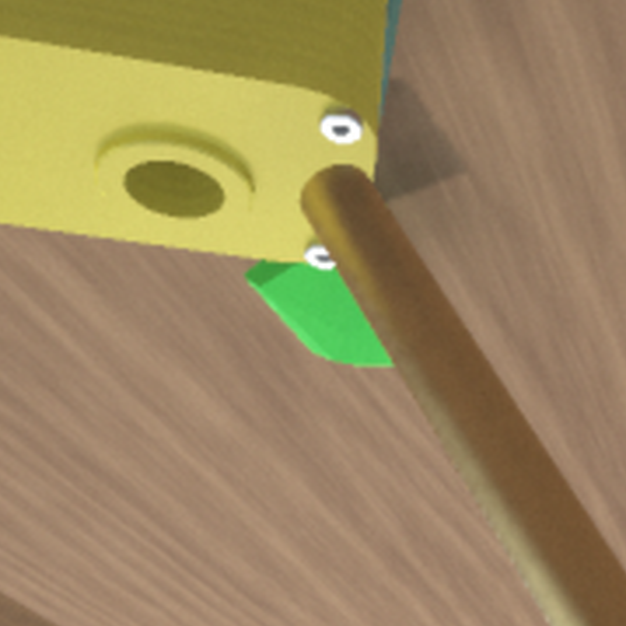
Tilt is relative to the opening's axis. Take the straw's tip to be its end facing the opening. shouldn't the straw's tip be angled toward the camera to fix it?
yes
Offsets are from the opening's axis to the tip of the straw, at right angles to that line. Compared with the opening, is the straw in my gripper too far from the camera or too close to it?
It's too close to the camera.
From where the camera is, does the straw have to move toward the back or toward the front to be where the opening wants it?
back
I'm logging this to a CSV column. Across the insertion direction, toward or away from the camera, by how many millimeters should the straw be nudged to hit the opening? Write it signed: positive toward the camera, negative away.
-17
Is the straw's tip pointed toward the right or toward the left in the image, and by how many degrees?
Toward the left, 23°
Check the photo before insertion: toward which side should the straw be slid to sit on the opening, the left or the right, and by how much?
The left, 22 mm
